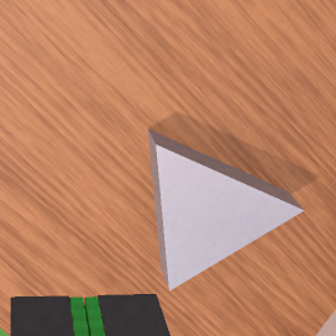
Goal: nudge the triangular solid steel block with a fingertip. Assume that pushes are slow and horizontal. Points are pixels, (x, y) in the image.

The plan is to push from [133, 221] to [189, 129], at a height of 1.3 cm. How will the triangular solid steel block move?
It slides, and turns clockwise by about 30° (seen from above).
